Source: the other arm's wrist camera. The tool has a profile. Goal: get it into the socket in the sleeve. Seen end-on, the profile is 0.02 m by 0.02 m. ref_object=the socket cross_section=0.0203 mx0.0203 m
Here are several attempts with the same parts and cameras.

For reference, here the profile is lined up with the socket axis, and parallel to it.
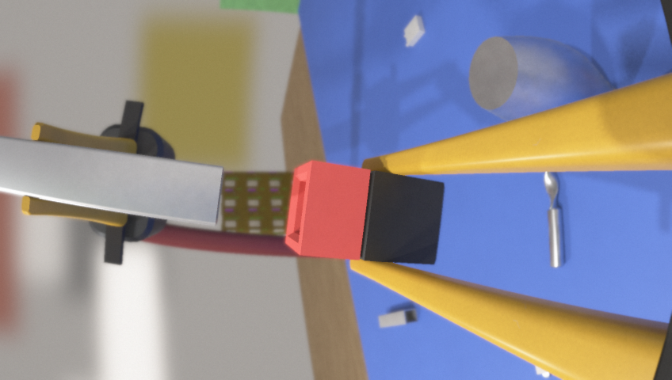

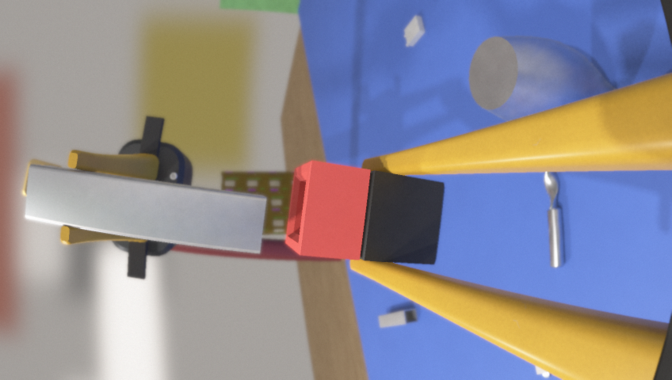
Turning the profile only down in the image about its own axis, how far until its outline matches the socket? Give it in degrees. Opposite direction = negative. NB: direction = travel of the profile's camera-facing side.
-3
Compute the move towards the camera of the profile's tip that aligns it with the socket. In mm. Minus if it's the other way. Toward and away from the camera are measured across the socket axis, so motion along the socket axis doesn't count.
4

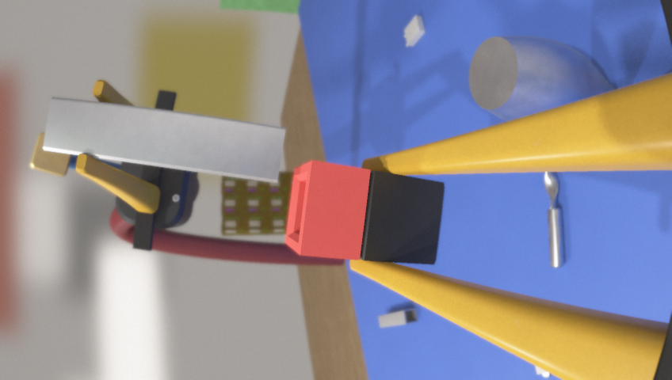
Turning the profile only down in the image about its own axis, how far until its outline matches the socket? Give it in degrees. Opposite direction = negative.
-6
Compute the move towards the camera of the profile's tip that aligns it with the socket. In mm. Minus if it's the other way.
7
